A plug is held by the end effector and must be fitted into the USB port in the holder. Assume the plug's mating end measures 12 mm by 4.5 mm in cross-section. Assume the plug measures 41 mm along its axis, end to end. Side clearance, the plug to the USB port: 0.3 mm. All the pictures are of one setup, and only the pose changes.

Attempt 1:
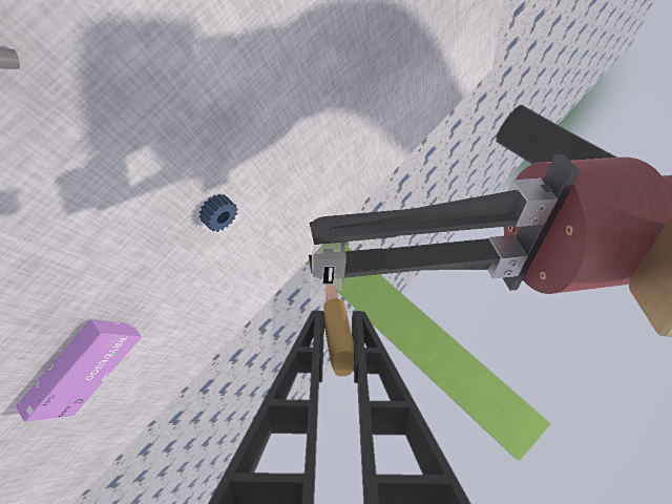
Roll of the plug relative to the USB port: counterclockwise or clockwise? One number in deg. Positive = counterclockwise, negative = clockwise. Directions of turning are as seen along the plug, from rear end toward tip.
2.6

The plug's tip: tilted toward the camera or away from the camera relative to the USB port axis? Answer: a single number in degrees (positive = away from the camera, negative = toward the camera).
11.3

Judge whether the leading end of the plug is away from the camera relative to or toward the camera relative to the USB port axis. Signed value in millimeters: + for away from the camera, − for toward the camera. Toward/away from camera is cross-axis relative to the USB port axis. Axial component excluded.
-4.2

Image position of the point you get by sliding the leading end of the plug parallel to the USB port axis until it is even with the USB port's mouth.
(329, 269)

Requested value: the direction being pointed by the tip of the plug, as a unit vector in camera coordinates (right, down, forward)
[-0.13, -0.55, 0.82]

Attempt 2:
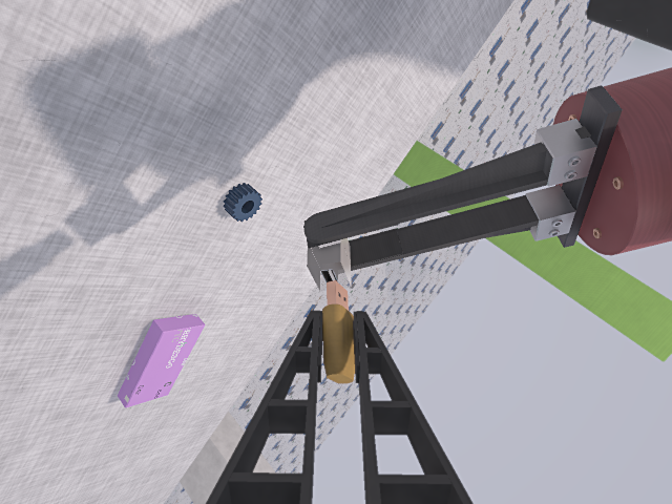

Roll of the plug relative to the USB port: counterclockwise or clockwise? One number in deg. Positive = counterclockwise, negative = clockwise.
14.8

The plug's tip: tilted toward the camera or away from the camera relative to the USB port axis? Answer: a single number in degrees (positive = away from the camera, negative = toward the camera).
-2.1

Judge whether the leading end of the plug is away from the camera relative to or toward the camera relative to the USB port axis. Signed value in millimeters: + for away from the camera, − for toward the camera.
-2.2

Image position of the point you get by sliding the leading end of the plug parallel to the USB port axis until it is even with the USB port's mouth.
(337, 274)

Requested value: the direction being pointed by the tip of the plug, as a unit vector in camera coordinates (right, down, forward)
[-0.03, -0.85, 0.53]

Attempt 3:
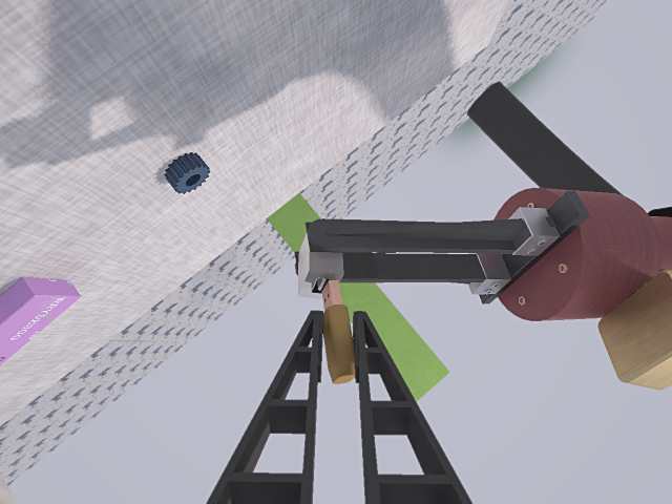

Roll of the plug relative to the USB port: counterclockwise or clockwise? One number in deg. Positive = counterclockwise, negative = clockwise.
0.3

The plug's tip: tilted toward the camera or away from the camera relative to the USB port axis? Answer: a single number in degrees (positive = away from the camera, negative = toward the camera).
-7.0

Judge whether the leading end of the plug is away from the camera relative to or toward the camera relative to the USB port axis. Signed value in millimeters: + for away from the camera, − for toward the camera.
-1.4

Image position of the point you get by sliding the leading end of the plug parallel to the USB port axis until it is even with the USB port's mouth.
(329, 284)

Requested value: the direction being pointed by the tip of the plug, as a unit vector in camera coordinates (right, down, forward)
[-0.15, -0.87, 0.46]

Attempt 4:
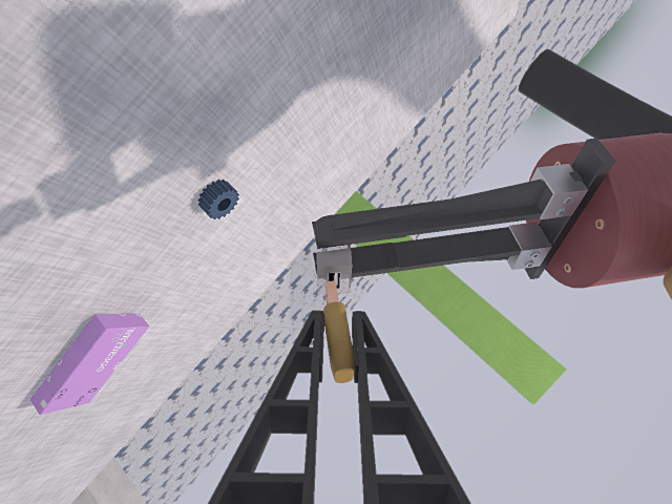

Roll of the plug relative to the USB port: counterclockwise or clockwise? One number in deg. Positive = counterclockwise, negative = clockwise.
0.0

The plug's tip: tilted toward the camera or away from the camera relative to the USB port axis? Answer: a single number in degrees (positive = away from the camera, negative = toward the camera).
0.1

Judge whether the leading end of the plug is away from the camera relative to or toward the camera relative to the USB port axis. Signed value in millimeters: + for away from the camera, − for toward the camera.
0.1

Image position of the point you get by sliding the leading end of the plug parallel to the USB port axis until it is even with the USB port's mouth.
(330, 281)

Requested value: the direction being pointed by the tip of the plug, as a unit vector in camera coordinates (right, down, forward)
[-0.14, -0.78, 0.61]

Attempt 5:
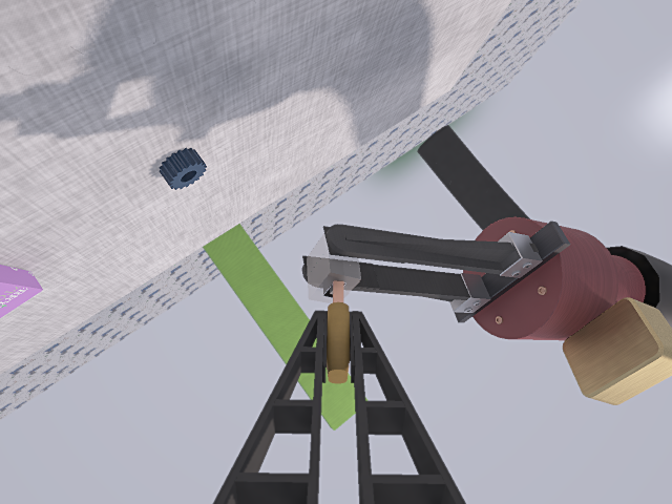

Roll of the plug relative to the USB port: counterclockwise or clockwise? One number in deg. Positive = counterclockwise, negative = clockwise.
25.6

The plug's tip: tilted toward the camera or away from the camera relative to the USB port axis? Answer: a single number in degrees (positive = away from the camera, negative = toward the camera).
-0.1

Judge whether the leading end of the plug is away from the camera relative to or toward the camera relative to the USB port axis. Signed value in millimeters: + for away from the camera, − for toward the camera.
-1.4

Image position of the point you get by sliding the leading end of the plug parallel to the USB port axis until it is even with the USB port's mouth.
(338, 287)

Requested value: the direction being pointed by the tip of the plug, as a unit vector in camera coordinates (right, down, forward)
[0.01, -0.79, 0.61]
